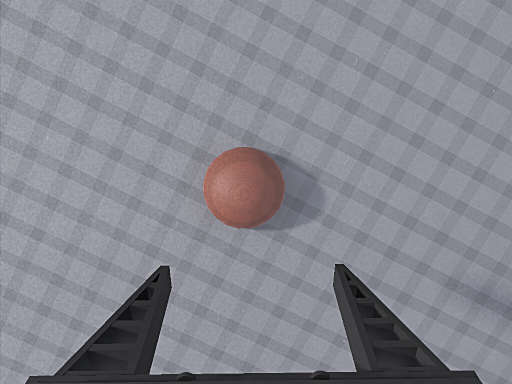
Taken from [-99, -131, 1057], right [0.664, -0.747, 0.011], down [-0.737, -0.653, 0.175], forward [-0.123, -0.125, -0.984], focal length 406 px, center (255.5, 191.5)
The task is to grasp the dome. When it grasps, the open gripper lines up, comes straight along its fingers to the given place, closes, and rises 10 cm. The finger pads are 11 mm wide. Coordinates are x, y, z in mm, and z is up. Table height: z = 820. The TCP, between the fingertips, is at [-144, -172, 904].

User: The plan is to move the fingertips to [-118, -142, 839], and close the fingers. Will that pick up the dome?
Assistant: No

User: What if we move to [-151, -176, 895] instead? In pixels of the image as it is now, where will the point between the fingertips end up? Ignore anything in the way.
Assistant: [249, 285]

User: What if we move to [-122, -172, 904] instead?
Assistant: [290, 234]

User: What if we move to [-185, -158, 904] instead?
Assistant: [161, 325]

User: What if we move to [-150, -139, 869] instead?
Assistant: [192, 213]

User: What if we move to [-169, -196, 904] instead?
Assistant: [256, 354]

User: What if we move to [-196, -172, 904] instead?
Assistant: [169, 365]

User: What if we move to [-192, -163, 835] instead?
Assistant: [186, 279]

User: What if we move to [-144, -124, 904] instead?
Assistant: [159, 197]
